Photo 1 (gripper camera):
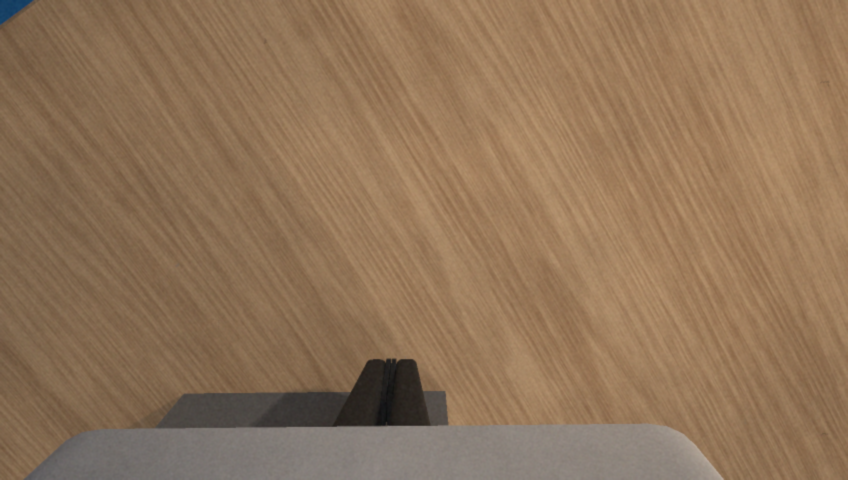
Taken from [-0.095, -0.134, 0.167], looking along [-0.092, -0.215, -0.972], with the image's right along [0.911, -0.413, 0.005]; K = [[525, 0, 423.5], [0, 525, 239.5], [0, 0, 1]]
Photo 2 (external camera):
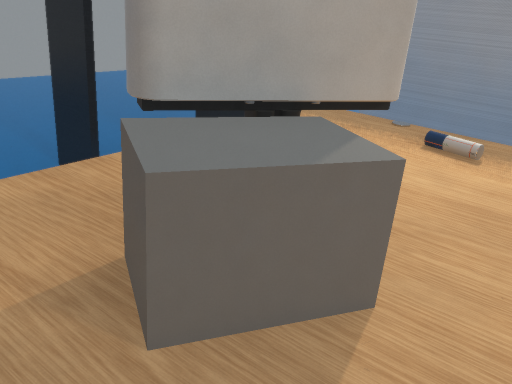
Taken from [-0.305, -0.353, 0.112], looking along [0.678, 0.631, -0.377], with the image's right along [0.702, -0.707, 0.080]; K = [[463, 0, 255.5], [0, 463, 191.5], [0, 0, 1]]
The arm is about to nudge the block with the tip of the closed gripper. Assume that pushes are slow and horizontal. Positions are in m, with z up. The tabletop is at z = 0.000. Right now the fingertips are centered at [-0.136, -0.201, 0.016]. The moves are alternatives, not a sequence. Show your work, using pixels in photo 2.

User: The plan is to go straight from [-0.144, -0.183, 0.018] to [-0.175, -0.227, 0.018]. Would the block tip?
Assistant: Center of mass: [248, 213]
Path: [229, 186] to [244, 233]
The push is 0.018 m up, and the edge of the base is 0.034 m past the center of mass.
Tipping takes table friction over about 1.9, and most tables have less.
Answer: No

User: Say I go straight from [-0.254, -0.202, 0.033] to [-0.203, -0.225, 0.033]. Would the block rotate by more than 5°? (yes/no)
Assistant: Center of mass: [248, 213]
Path: [32, 230] to [191, 215]
The line of the push goes through the center of mass.
That leaves almost no lever to turn it.
Answer: no
